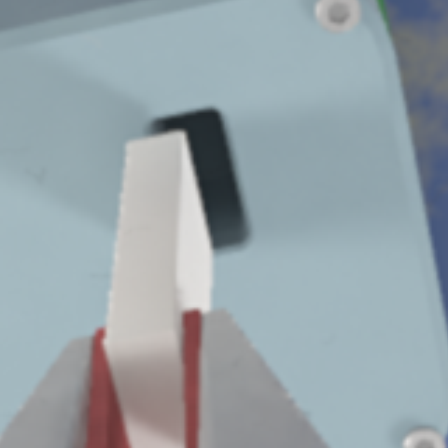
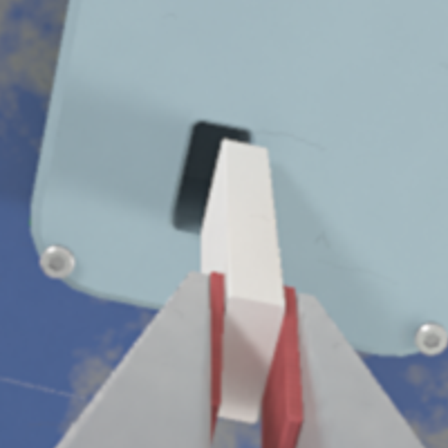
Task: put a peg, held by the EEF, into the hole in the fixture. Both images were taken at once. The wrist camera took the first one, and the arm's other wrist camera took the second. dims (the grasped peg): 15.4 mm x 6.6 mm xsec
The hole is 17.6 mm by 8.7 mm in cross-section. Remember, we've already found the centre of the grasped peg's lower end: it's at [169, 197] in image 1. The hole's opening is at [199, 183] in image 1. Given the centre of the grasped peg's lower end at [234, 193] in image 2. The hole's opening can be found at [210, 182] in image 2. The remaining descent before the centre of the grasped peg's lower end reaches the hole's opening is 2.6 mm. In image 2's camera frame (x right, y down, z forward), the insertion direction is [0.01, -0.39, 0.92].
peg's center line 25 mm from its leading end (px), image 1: [165, 282]
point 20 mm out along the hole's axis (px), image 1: [202, 248]
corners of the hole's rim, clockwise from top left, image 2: [194, 120], [252, 132], [226, 242], [169, 230]
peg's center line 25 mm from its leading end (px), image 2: [237, 260]
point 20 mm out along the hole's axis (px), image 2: [208, 232]
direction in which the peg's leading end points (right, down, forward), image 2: [-0.01, -0.39, 0.92]
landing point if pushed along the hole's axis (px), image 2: [234, 187]
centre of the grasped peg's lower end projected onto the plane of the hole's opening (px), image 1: [169, 189]

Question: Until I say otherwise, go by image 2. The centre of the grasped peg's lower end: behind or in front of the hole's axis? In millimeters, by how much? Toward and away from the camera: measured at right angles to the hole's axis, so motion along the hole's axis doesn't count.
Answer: 1 mm behind

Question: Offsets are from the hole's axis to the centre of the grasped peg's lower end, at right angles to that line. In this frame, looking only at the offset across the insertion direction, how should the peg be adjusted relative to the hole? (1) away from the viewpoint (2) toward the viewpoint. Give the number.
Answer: 2

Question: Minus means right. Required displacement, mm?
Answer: 3 mm

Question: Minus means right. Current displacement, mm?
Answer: -3 mm

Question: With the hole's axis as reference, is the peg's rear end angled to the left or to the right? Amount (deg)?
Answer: 1° right

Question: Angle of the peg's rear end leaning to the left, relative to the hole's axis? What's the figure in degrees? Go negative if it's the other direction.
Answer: -1
